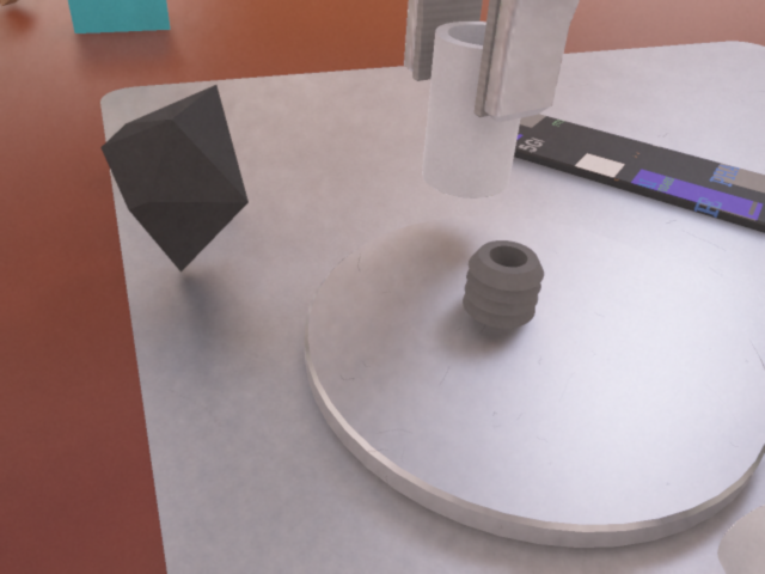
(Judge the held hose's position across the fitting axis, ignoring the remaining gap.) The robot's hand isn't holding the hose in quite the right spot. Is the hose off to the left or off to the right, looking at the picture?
It's off to the left.
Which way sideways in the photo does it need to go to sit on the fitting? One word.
right
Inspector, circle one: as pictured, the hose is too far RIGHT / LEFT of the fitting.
Left
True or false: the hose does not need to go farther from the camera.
True
